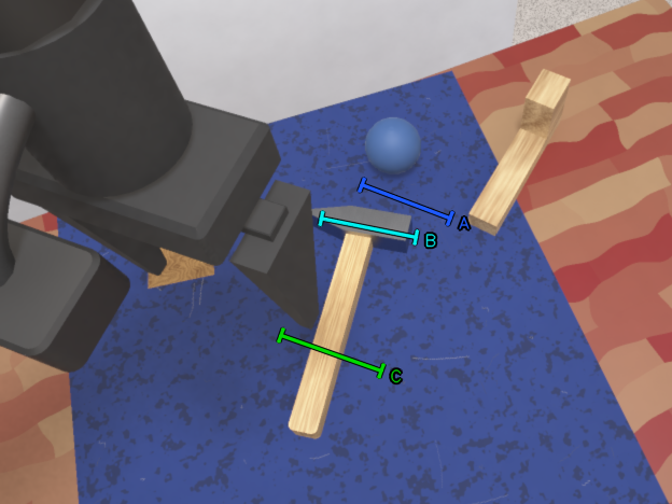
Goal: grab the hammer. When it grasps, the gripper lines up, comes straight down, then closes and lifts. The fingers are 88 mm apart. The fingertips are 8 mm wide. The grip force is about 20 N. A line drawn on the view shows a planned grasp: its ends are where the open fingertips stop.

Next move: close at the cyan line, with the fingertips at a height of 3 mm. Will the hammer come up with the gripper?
No
